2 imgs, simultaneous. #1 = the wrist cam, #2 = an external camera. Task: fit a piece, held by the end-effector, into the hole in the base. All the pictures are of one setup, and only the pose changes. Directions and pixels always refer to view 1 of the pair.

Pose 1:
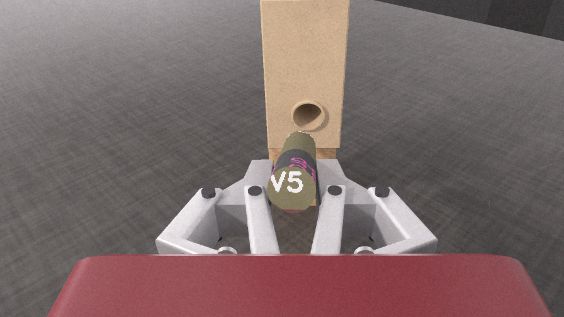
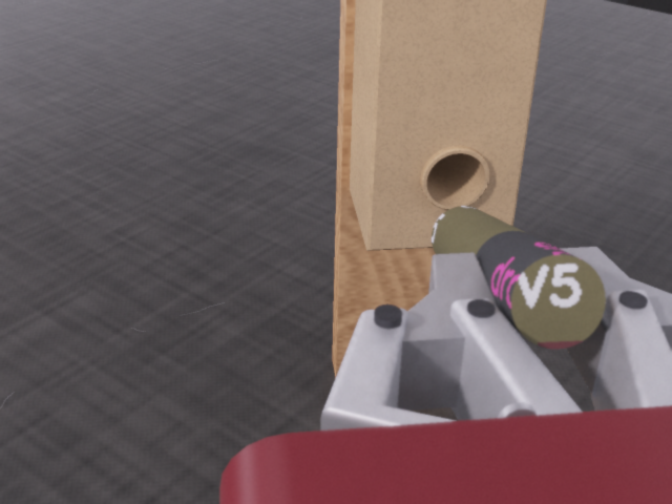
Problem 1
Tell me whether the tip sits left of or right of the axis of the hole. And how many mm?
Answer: Left, 5 mm

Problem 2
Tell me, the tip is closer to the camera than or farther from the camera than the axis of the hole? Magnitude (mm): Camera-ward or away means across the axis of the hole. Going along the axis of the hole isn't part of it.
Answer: Farther, 1 mm

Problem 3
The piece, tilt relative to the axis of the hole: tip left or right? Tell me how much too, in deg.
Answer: Right, 1.9 deg

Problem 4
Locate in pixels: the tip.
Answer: [300, 146]

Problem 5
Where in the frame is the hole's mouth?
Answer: [307, 116]

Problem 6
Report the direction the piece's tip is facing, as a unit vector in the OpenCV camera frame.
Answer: [0.08, -0.22, 0.97]

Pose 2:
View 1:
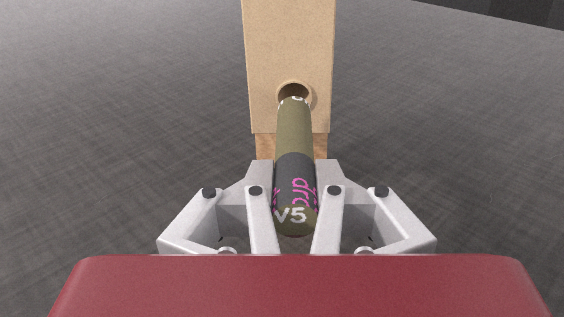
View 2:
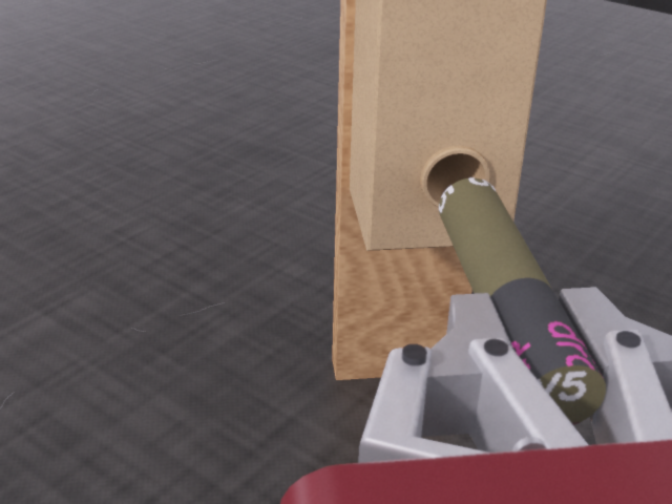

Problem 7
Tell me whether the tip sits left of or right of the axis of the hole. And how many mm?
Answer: 0 mm

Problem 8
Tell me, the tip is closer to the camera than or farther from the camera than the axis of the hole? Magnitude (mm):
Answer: 0 mm

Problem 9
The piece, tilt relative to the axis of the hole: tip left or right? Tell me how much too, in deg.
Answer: 0.0 deg

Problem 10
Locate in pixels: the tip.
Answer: [294, 110]

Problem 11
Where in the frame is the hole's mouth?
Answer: [293, 97]

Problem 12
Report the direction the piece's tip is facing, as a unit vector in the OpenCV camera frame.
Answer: [0.02, -0.59, 0.81]

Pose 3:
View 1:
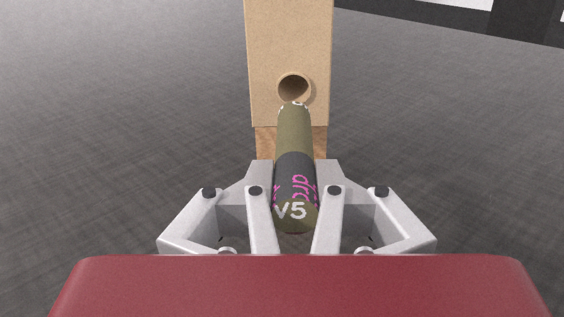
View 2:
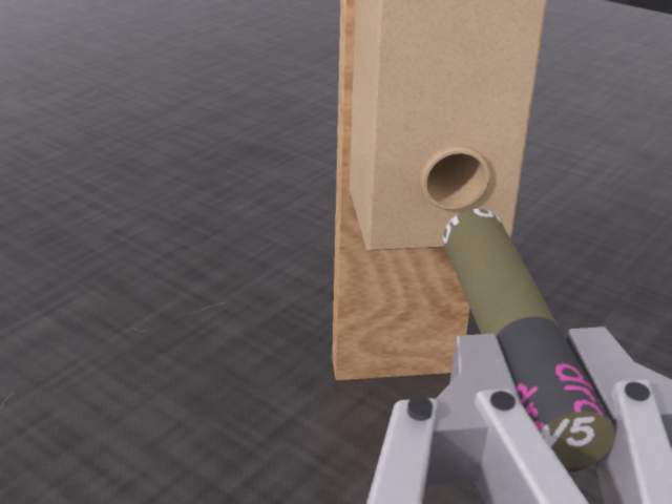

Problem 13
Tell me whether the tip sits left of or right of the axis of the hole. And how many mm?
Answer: 0 mm

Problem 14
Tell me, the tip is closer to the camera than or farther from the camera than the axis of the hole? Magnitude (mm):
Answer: Farther, 5 mm

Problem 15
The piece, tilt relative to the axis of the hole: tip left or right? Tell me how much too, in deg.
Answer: 0.0 deg

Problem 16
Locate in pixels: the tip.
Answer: [294, 116]

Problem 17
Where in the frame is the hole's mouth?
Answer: [293, 89]

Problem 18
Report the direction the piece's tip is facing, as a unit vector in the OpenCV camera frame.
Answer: [0.02, -0.53, 0.85]
